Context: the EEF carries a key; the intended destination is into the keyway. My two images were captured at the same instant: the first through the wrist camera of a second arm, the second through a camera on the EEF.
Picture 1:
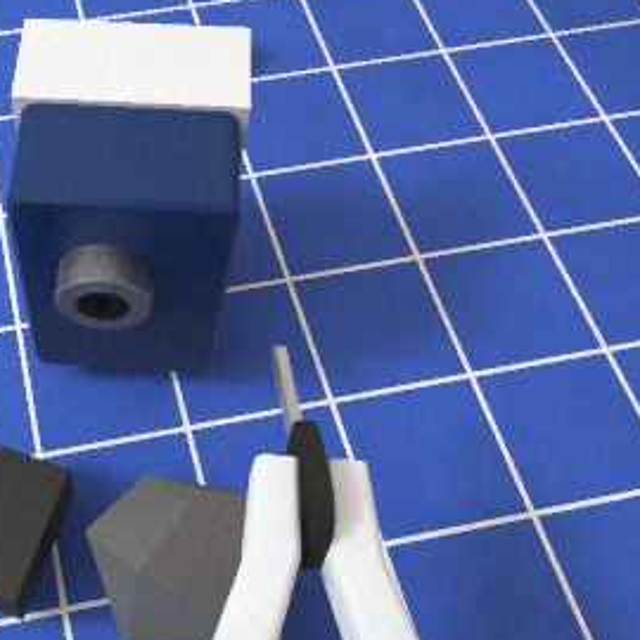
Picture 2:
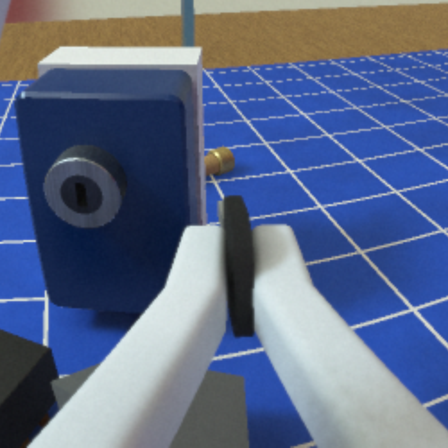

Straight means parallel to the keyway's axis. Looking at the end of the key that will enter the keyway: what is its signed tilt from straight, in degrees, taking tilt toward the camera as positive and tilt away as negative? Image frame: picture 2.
-15°

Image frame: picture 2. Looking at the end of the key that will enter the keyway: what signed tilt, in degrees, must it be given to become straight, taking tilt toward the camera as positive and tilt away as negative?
15°

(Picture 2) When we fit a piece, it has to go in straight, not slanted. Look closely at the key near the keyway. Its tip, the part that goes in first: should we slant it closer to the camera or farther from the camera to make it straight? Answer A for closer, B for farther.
A

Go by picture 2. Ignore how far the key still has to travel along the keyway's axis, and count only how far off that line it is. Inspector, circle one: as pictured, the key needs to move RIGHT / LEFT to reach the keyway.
Left

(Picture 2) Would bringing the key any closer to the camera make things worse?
Yes

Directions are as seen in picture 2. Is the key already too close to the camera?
Yes
